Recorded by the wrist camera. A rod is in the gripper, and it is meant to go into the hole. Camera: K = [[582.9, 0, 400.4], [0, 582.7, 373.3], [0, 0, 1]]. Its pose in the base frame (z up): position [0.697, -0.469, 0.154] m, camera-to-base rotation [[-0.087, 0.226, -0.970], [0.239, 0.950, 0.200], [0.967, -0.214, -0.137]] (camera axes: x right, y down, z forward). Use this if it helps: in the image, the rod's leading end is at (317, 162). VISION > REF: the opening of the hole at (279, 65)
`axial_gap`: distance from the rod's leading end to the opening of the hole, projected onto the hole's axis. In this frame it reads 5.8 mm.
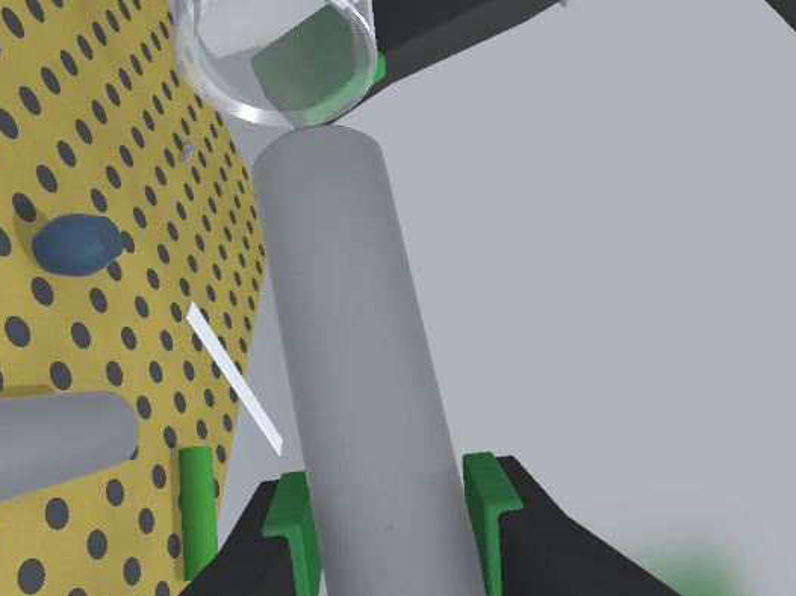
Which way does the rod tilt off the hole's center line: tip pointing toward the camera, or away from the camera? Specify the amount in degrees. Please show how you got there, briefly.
If it were straight, the rod would be seen about 55° from end-on
It's seen about 57° from end-on
Its back end leans 57 - 55 = 2° away from the camera, so its tip points toward the camera
=> toward, 2°

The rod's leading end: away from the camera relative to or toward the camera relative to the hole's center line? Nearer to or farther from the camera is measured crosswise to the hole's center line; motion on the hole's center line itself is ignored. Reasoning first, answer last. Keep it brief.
Tip at (317, 162), hole at (279, 65)
Gap along the axis ≈ 5.8 mm
Pushed straight in, it lands at (315, 139)
Its miss has a component of 73.4 px away from the camera
Scale that way ≈ 3.43 px/mm
Offset = 73.4 / 3.43 = 21.4 mm
=> away

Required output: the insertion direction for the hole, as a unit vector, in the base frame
[-0.45, -0.89, 0.07]

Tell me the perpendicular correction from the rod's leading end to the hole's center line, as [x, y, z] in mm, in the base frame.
[19.9, -10.0, 0.6]

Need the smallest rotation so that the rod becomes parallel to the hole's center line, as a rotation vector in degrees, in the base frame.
[-5, 2, -3]

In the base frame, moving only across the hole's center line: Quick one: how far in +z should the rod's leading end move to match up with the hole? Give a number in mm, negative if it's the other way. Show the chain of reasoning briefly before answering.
Move right ≈ -6.2 mm, along [-0.24, 0.20, 0.95]
Move away from the camera ≈ -21.4 mm, along [-0.86, 0.41, -0.30]
z: -6.2 × 0.95 + -21.4 × -0.3 = 0.5 mm
=> 0.5

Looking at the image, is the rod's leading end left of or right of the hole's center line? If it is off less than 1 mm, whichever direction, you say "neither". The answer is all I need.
right

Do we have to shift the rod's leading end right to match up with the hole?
no

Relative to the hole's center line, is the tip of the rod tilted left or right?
left

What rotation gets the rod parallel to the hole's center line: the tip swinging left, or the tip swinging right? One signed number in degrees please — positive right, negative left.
7
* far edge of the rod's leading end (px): (318, 192)
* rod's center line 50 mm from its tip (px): (362, 378)
